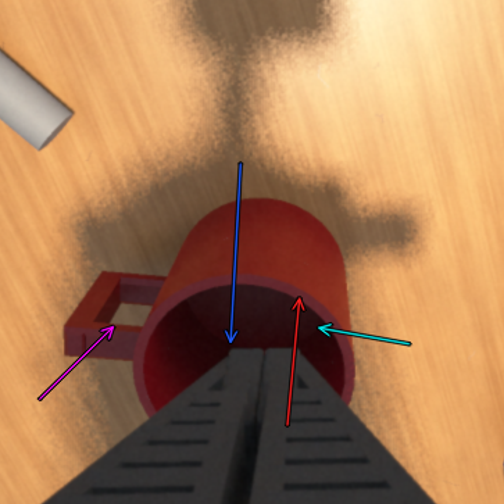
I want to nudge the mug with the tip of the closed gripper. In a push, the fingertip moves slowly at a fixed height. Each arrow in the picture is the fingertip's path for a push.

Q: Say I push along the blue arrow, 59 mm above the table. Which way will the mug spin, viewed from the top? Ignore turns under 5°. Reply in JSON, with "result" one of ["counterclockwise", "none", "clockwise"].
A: {"result": "none"}
